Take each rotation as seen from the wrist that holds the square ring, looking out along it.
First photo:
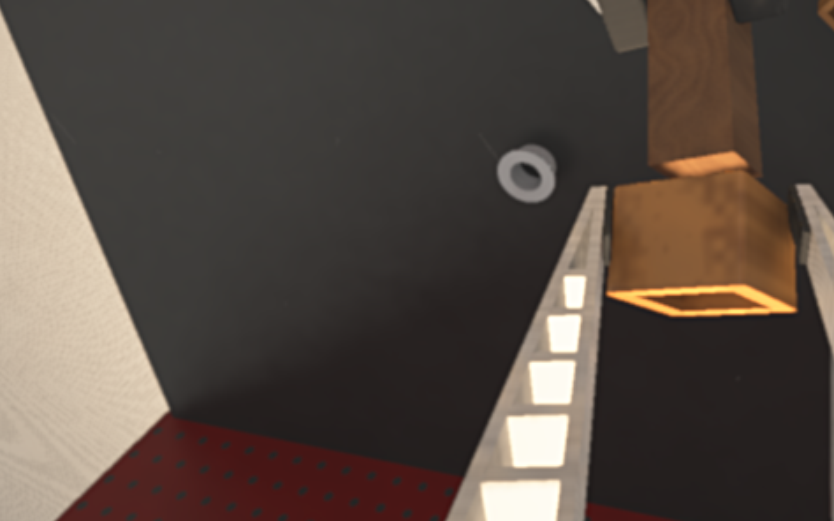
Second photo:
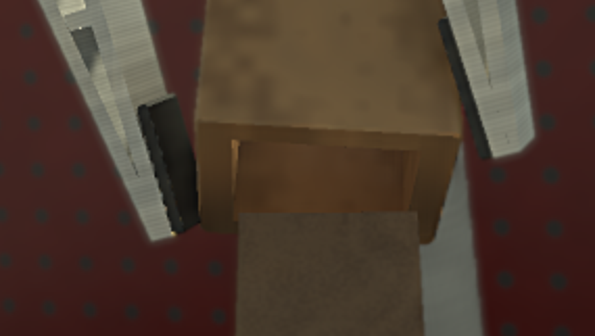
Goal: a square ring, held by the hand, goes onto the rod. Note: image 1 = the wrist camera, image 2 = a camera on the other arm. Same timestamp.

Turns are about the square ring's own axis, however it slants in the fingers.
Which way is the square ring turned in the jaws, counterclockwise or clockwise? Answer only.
Counterclockwise
